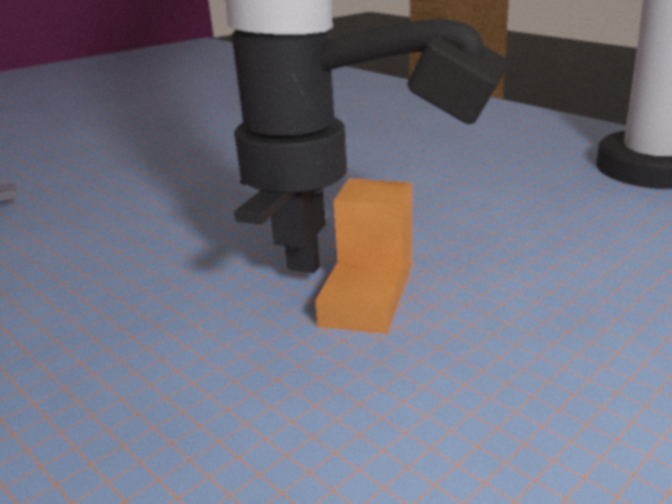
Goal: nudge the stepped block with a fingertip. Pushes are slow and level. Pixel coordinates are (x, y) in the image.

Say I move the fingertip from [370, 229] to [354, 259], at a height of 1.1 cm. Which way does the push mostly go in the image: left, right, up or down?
down

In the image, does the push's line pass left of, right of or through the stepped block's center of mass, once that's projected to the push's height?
Left of it

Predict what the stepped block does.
It slides, and turns counterclockwise by about 15° (seen from above).
